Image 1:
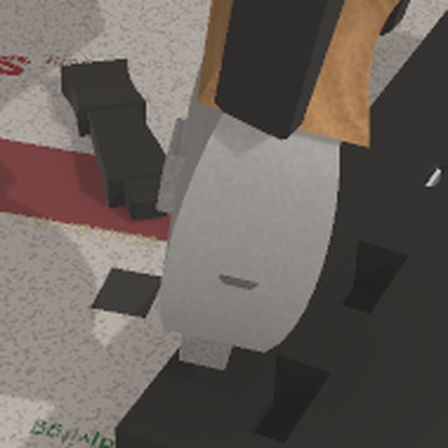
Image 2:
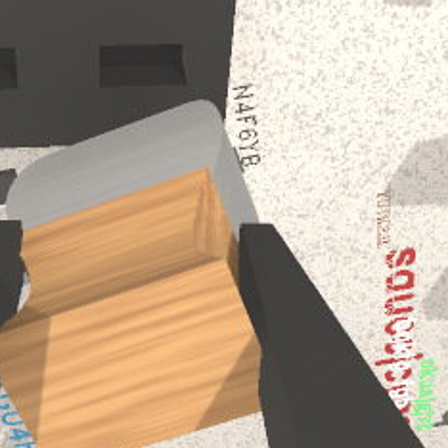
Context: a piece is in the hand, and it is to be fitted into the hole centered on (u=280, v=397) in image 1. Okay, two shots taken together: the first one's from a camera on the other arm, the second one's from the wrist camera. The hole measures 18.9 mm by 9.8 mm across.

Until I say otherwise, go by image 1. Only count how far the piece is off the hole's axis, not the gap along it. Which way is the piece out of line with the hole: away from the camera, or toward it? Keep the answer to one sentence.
It is out of line away from the camera.
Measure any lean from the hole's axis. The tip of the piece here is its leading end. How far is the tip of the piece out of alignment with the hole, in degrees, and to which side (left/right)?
12 degrees, left
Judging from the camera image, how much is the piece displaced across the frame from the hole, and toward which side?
12.5 mm toward the left
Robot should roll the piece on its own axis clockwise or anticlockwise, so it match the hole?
clockwise
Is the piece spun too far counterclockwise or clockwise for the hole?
Counterclockwise
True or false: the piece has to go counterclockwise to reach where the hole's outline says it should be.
False.
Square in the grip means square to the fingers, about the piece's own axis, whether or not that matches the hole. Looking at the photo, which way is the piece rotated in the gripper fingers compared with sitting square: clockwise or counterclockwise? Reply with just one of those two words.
counterclockwise
